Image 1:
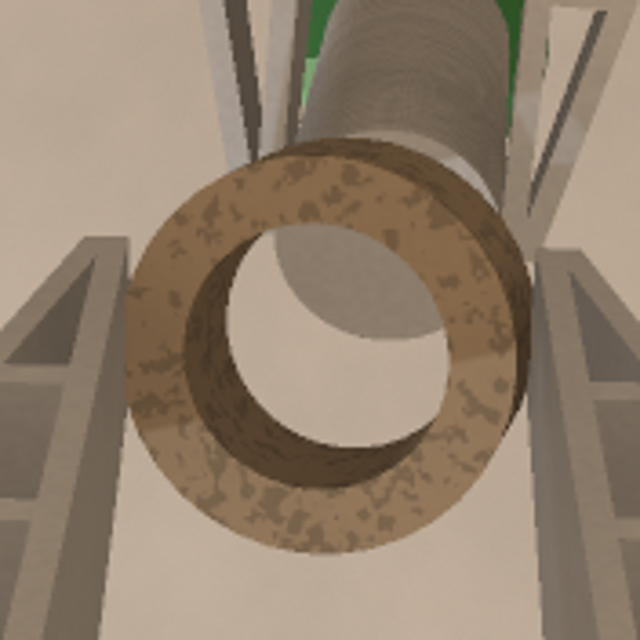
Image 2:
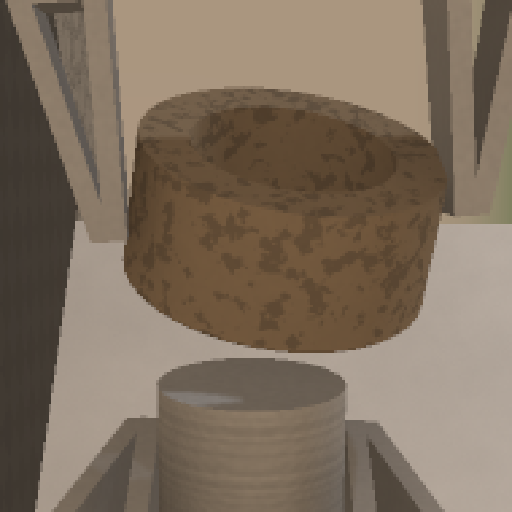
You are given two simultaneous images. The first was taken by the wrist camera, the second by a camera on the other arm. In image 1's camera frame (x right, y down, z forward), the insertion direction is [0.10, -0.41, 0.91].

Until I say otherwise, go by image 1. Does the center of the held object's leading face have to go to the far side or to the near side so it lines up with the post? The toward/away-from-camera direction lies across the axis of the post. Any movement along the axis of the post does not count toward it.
near side

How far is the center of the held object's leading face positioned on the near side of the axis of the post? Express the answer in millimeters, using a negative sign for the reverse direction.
-3.6
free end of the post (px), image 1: (386, 237)
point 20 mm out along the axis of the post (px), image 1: (369, 349)
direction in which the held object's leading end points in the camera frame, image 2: [-0.14, 0.84, 0.52]
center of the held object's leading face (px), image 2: (273, 279)
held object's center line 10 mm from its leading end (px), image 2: (289, 179)

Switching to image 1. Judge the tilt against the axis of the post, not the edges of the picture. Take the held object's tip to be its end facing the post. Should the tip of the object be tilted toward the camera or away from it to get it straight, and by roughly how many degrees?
Toward the camera, 13°

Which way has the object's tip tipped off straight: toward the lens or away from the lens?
Away from the lens, by 13°.
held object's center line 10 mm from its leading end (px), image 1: (322, 349)

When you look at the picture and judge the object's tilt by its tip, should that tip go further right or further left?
The tip should go further left.

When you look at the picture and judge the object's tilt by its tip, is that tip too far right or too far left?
The tip is too far right.
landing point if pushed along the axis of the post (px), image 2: (272, 373)
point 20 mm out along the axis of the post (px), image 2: (252, 164)
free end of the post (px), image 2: (251, 383)
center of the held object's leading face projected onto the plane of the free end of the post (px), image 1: (358, 276)
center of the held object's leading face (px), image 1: (349, 324)
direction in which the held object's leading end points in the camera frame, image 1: [0.22, -0.16, 0.96]

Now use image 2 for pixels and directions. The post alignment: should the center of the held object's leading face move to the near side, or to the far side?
near side

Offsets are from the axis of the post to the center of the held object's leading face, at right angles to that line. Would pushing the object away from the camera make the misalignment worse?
Yes

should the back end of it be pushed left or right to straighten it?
left

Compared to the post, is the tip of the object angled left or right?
Left.
